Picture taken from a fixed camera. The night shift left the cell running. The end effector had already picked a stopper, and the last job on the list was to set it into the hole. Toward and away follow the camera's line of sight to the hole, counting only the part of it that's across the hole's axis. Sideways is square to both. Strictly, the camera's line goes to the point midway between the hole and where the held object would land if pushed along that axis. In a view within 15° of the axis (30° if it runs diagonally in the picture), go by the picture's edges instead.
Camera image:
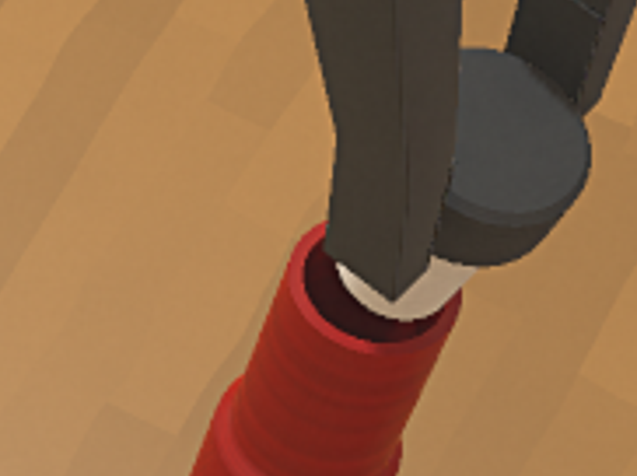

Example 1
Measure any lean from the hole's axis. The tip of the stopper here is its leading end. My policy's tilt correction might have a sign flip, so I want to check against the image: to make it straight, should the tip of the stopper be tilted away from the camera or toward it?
The tip should be tilted toward the camera.
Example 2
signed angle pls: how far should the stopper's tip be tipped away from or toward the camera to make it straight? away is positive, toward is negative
-3.4°
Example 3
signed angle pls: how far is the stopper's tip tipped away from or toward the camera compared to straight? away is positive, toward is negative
+3.4°
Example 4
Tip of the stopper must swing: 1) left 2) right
2
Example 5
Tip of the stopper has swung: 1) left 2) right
1
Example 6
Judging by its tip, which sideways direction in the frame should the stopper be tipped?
Right
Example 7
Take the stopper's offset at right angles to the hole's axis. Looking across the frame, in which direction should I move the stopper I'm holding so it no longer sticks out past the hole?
To the left.
